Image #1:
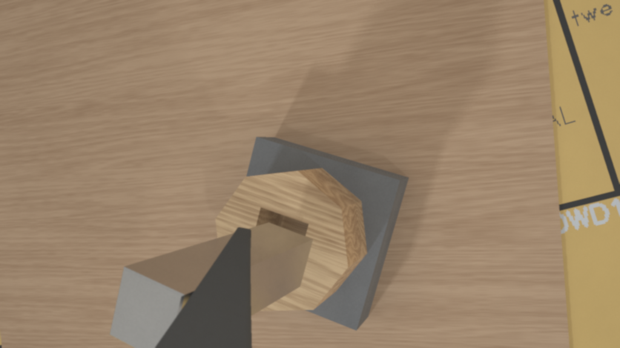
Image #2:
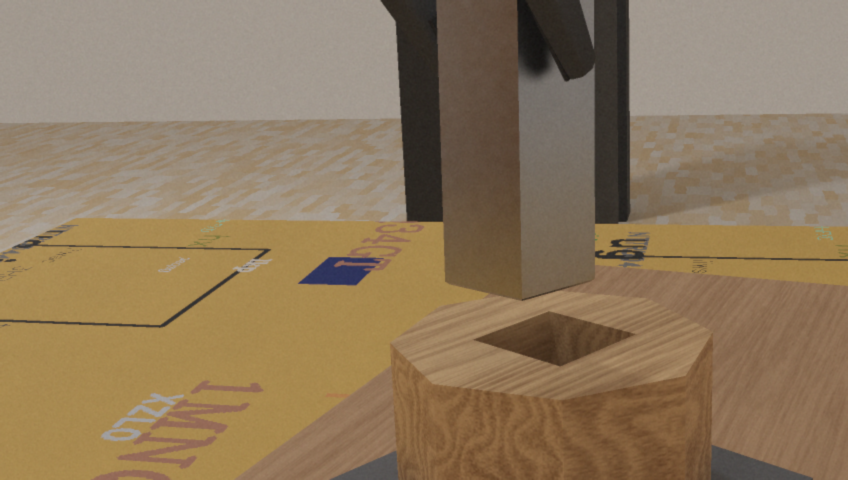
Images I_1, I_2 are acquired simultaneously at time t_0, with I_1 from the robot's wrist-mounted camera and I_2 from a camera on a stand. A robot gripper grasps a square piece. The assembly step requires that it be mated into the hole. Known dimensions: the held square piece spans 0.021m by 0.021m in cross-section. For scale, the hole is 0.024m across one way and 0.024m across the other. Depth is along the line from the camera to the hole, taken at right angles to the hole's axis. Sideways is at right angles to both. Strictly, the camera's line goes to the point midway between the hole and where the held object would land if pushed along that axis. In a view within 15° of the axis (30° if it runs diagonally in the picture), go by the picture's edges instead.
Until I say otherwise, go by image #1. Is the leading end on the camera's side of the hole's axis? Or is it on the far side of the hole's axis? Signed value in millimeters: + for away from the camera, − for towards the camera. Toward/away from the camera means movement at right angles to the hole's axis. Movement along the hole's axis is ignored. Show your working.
Image #1: leading end at (285, 253), hole at (277, 240)
Image #2: leading end at (519, 282), hole at (554, 336)
Let g be the gap along the axis, d the offset away from image #1's camera, and s the offset downward in image #1
s ≈ 6.5 mm
In image #1 it looks -0.8 mm out along the axis: 0.42 g + 0.91 d - 0.03 s = -0.8
In image #2 it looks 10.8 mm out along the axis: 0.94 g + 0.34 d = 10.8
Solving: g = 14.1 mm, d = -7.2 mm
Final answer: -7.2
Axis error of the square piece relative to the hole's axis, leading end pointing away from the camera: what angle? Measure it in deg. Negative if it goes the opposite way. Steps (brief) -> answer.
Leading end at (285, 253)
50 mm back along its center line: (221, 282)
If it were straight, that would be at (228, 281)
The difference has a component of 7.0 px away from the camera
At about 2.59 px/mm, that's 7.0 / 2.59 = 2.7 mm
Its tail end leans asin(2.7 / 50) = 3° that way, so its leading end points towards the camera
Final answer: -3
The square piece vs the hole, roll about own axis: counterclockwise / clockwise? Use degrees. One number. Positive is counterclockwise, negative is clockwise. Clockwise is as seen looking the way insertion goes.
-1
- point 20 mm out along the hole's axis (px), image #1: (258, 248)
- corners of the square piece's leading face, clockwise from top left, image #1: (270, 223), (312, 239), (299, 284), (259, 267)
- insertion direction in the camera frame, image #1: [0.34, -0.05, 0.94]
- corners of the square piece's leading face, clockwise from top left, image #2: (449, 284), (517, 266), (590, 281), (521, 301)
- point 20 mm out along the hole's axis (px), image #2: (552, 243)
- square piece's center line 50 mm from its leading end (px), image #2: (515, 27)
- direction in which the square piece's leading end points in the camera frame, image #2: [0.03, 0.98, 0.20]
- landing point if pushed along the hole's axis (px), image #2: (521, 349)
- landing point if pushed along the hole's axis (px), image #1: (297, 248)
